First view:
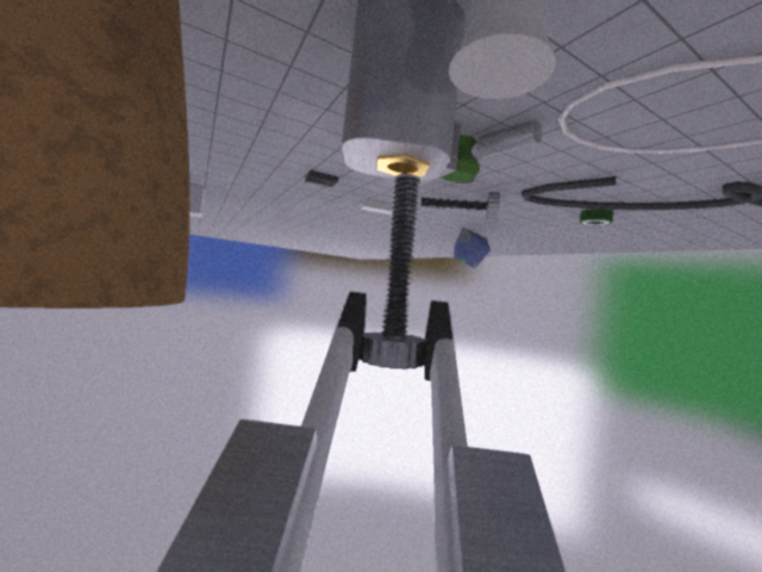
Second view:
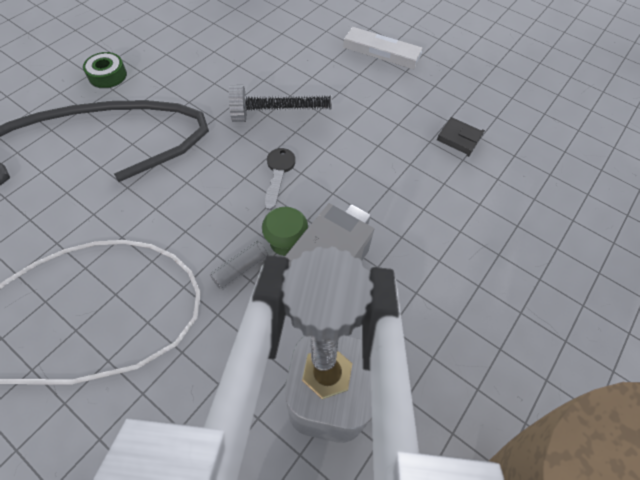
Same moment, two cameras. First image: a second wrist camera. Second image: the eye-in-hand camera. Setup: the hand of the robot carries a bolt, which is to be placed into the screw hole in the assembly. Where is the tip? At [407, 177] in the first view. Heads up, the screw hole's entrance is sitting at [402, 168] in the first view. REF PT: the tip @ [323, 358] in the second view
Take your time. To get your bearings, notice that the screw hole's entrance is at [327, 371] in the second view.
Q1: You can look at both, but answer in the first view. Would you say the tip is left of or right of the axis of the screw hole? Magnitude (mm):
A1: 2 mm right

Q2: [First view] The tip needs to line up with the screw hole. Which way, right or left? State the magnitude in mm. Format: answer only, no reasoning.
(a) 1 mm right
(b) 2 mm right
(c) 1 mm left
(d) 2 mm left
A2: d

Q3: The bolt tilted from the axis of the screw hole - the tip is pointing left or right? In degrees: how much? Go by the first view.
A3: 1.4° left

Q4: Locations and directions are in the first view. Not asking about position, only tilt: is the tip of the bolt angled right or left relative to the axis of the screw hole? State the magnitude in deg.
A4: 1.4° left

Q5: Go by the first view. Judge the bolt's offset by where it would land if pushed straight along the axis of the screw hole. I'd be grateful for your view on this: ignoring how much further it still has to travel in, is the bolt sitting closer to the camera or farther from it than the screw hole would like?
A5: farther

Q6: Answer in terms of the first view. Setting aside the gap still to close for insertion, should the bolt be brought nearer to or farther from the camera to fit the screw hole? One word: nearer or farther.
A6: nearer
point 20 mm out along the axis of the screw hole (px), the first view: [396, 224]
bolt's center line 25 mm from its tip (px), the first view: [401, 245]
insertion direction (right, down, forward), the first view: [0.11, -0.99, 0.02]
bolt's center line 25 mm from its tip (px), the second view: [324, 337]
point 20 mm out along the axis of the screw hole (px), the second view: [330, 357]
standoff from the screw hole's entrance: 2 mm
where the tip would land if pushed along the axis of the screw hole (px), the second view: [323, 359]
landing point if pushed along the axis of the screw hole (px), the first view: [407, 172]

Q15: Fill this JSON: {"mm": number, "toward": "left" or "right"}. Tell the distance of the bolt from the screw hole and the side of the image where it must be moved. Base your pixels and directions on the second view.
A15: {"mm": 2, "toward": "right"}

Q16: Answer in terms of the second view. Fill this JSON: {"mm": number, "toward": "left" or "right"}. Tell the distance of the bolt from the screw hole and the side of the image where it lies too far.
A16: {"mm": 2, "toward": "left"}
